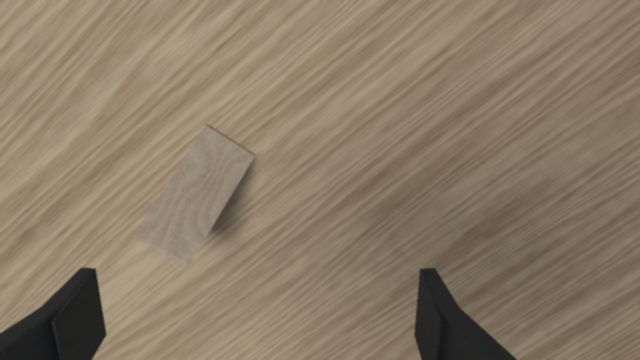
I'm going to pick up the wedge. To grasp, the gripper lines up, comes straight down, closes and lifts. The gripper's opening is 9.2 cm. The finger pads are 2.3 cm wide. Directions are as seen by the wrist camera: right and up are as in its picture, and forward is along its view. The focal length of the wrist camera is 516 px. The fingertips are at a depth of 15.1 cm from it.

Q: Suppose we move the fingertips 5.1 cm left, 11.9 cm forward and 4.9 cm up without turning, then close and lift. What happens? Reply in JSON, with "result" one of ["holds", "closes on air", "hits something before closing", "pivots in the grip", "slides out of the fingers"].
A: {"result": "slides out of the fingers"}
